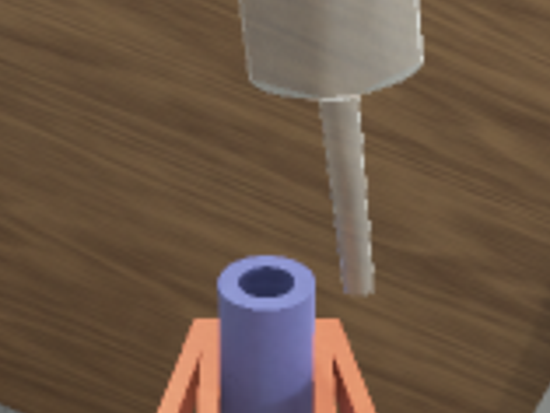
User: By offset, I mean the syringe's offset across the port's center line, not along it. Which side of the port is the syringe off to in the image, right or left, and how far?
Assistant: Right, 9.5 mm
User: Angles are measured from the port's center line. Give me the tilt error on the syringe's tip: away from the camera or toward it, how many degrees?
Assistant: Toward the camera, 3°
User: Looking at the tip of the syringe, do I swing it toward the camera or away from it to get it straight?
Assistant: Away
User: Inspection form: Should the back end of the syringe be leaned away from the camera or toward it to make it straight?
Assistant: The back end should be leaned 3° toward the camera.
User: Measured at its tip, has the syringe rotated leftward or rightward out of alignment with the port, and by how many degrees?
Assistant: Rightward, 7°
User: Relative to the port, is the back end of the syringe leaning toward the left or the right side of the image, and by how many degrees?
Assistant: Toward the left side, 7 degrees
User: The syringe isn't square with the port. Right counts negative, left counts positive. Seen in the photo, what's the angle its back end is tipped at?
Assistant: 7°
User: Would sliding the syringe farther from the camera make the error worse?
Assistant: No
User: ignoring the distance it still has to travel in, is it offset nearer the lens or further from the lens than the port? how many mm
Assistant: nearer the lens, 1.6 mm
